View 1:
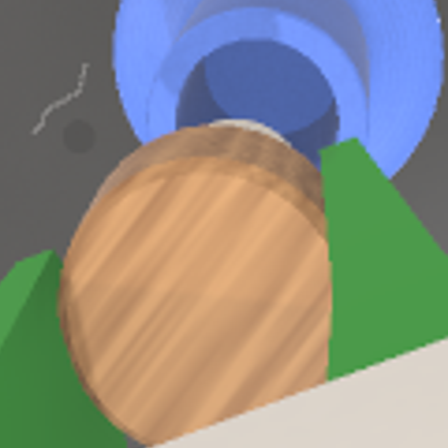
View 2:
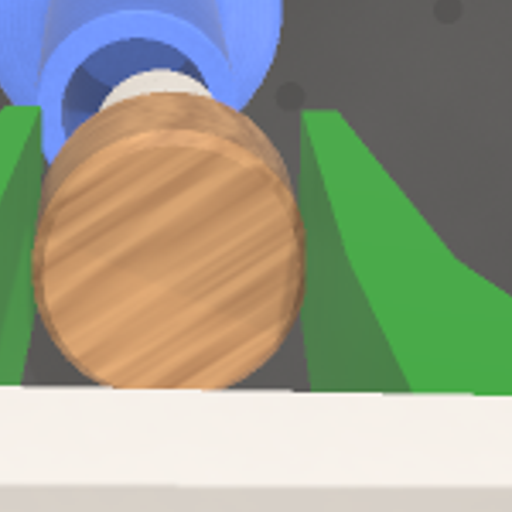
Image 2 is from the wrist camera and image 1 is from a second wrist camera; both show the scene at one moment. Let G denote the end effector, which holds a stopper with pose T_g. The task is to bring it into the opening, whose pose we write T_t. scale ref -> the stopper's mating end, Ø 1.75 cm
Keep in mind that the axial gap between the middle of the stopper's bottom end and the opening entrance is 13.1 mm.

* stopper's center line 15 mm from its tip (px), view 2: (164, 195)
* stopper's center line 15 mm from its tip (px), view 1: (223, 245)
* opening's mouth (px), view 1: (256, 121)
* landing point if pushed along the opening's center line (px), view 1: (247, 153)
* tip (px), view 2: (159, 134)
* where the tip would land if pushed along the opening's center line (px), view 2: (155, 87)
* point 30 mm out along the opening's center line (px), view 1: (231, 208)
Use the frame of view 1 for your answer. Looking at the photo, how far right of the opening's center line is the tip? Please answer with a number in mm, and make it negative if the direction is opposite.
0
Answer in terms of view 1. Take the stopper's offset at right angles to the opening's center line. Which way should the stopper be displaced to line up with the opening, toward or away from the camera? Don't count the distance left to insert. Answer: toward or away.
toward
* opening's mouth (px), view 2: (136, 111)
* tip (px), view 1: (236, 190)
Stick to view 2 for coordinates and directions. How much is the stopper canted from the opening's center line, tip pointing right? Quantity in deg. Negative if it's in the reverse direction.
0
